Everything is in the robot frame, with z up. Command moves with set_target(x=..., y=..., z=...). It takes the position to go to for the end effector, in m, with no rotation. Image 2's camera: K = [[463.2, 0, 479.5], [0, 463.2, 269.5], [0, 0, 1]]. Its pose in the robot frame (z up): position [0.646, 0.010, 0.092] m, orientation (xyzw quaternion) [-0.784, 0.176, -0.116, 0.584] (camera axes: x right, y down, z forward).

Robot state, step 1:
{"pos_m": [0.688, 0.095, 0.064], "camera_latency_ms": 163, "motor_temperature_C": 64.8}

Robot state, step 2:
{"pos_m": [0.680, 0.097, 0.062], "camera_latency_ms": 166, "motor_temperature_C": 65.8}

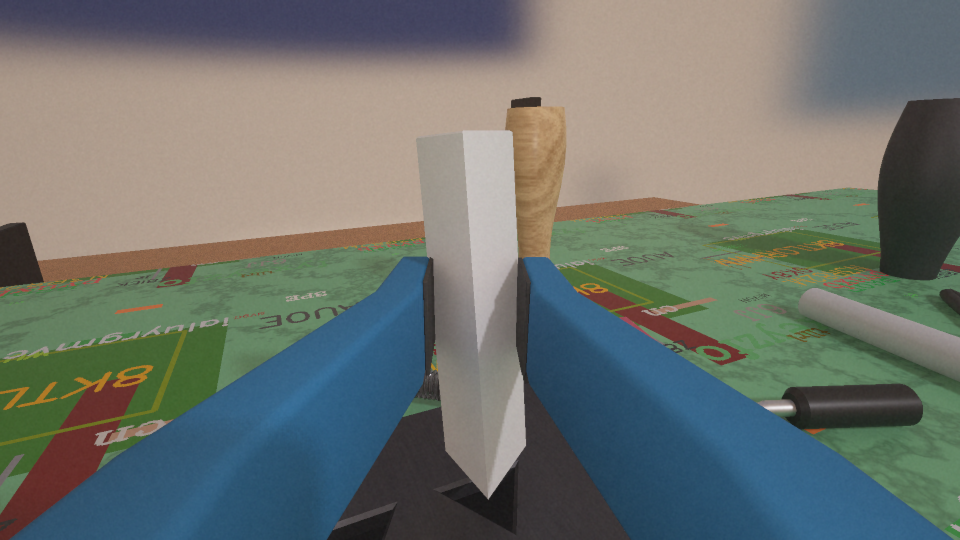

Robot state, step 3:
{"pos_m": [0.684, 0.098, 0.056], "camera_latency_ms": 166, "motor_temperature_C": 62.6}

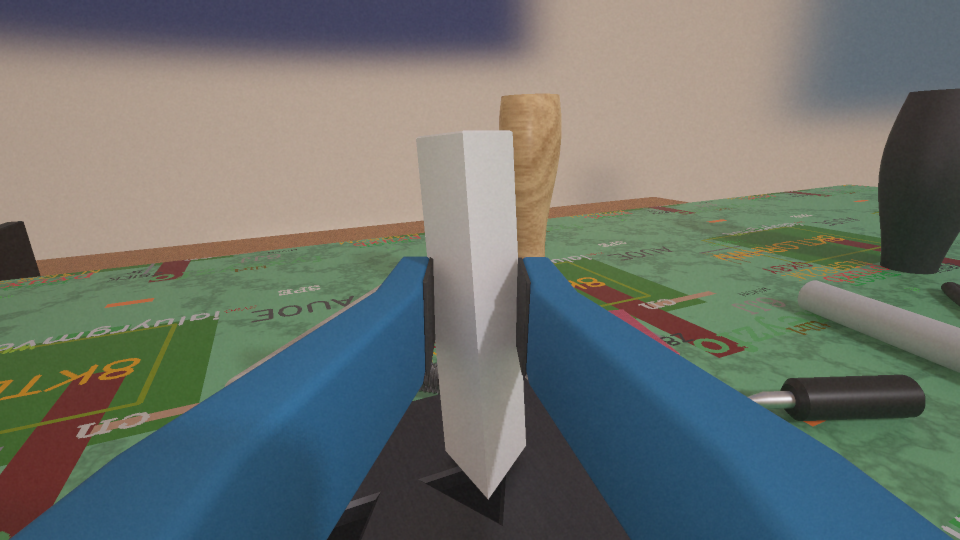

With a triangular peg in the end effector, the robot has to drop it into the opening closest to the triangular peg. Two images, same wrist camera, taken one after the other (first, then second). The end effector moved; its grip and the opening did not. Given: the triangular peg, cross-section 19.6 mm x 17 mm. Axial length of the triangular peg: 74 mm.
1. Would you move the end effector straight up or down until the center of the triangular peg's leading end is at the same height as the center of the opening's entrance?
set_target(x=0.684, y=0.098, z=0.054)
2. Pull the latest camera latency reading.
166 ms
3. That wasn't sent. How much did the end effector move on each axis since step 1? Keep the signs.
[-0.004, 0.003, -0.008]
